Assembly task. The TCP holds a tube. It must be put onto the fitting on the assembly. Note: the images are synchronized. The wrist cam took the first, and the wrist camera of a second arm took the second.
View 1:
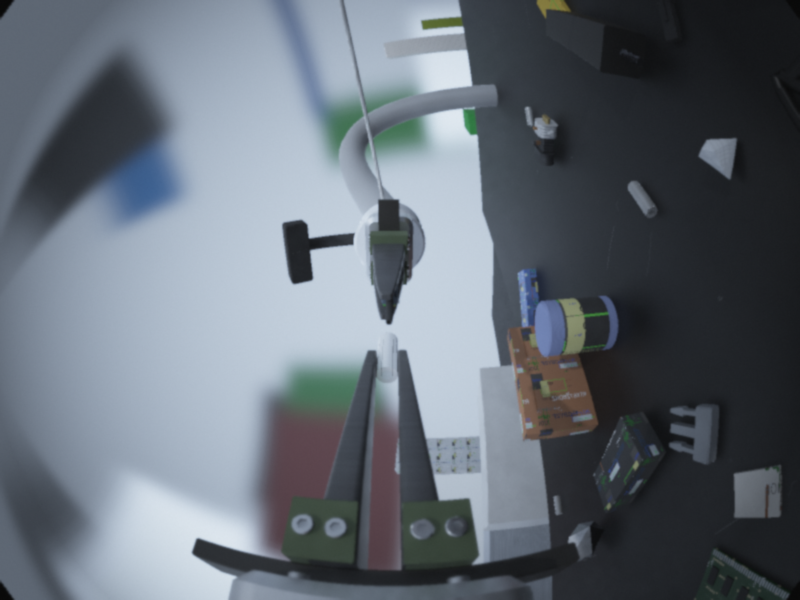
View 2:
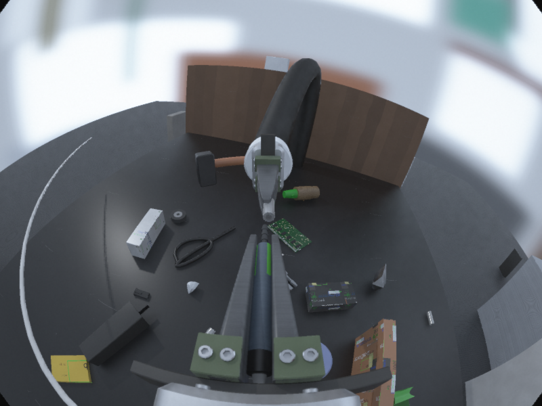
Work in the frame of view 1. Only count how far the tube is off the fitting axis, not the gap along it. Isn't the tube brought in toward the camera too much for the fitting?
No

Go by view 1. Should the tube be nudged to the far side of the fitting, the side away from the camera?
No

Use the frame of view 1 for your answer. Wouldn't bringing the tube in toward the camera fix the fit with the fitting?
Yes
